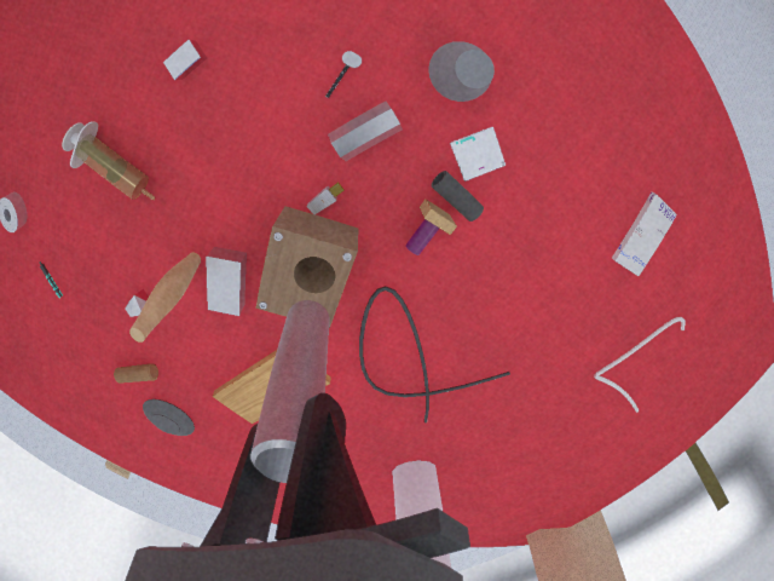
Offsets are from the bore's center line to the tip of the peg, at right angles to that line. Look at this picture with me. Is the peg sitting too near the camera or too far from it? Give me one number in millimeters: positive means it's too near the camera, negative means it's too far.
-2 mm
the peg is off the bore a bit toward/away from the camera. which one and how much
away, 2 mm
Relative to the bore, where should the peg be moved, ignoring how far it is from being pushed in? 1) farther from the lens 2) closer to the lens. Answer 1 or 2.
2
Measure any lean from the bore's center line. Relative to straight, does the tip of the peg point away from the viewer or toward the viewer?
away
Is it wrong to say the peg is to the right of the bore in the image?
No
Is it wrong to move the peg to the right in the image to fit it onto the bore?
Yes
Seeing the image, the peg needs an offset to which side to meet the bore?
The left
